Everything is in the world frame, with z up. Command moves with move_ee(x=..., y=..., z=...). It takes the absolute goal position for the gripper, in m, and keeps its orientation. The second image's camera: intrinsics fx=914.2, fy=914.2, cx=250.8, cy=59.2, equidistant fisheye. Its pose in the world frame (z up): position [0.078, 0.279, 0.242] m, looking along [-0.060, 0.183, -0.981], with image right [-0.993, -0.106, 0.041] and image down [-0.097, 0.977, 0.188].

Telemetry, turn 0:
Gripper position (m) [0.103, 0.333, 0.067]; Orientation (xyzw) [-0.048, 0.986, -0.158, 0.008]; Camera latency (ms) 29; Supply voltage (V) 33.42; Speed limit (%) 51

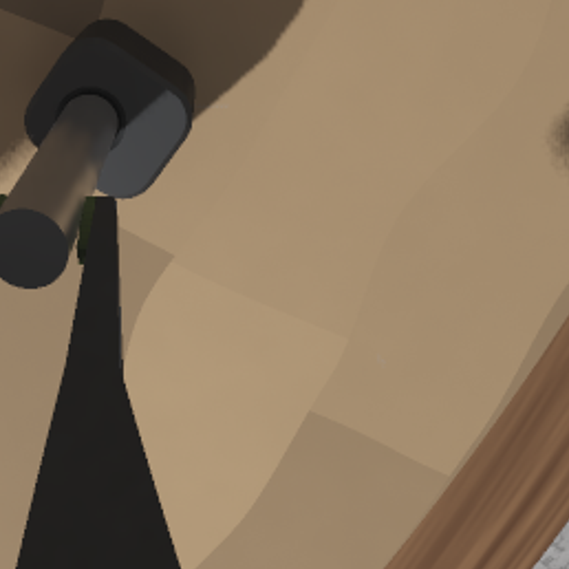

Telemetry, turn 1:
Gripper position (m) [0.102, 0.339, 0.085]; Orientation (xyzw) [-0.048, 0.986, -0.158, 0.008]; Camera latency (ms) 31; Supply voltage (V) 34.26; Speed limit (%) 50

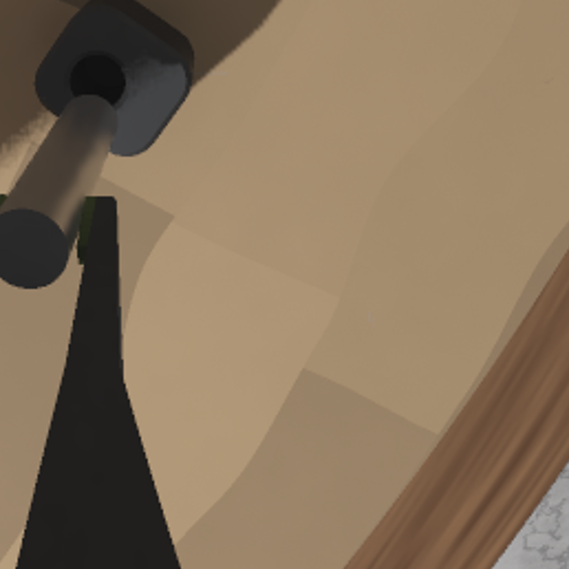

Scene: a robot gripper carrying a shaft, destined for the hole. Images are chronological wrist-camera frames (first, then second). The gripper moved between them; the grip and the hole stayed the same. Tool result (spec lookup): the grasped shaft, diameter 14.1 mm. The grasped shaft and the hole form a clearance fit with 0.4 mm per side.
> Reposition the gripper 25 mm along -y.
move_ee(x=0.102, y=0.314, z=0.085)
